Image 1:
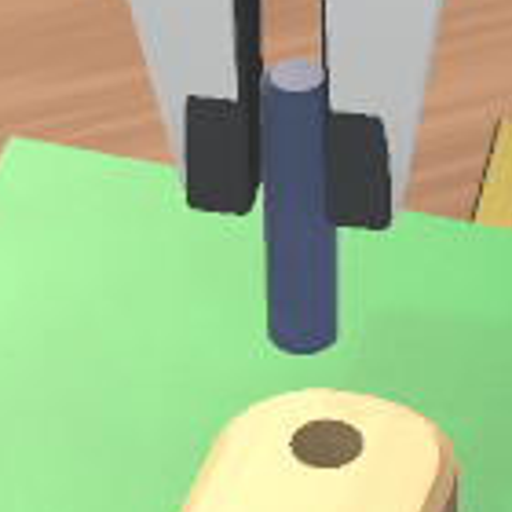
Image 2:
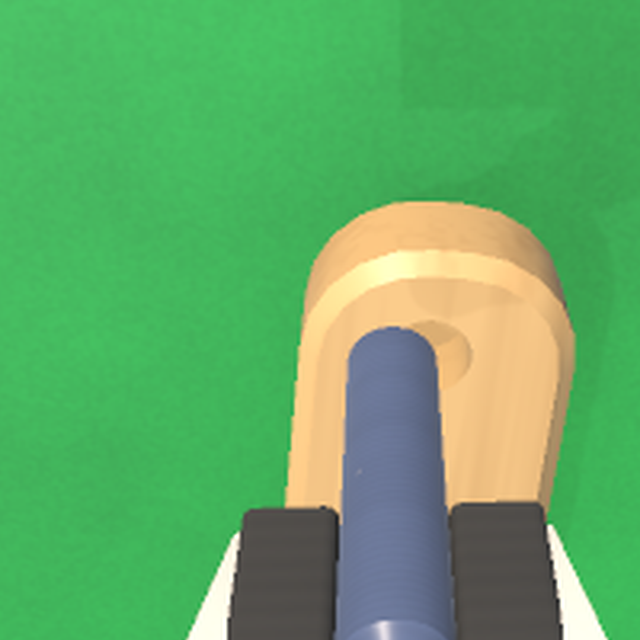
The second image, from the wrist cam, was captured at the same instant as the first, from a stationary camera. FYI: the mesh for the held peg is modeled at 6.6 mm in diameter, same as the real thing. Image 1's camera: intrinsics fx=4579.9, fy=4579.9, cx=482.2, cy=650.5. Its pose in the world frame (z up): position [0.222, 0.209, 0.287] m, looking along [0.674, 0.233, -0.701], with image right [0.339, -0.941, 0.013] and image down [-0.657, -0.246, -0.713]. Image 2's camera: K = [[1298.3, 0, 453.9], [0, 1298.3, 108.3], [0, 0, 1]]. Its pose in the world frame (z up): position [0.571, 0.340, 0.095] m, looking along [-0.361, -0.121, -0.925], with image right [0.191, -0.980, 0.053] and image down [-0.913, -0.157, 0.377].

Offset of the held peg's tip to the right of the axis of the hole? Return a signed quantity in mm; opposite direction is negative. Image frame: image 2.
-2.9

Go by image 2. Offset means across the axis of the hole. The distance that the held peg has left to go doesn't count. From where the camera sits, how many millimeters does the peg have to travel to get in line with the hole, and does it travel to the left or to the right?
2.9 mm, to the right

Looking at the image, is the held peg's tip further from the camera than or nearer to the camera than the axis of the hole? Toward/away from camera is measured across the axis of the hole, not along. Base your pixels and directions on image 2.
Nearer

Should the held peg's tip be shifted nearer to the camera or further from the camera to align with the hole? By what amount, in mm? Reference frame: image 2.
Further, 5.2 mm
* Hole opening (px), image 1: (326, 443)
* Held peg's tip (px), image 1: (303, 338)
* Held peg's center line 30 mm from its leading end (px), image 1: (297, 77)
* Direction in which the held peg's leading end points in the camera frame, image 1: [-0.01, 0.71, 0.71]
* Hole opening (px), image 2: (429, 357)
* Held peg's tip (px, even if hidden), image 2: (392, 358)
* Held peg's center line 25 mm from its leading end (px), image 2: (395, 607)
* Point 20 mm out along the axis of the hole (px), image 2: (440, 522)
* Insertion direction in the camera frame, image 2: [-0.05, -0.38, 0.92]
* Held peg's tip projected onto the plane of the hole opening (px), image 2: (391, 302)
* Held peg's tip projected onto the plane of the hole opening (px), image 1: (304, 403)

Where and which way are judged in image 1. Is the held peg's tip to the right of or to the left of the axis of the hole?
Left

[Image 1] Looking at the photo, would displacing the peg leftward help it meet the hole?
No
